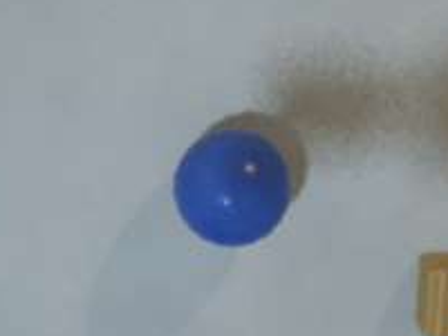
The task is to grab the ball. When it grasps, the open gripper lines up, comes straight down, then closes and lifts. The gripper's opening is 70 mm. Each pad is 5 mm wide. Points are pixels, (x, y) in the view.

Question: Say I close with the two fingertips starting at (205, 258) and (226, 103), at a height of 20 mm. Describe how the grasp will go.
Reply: It's held firmly, and lifts cleanly.
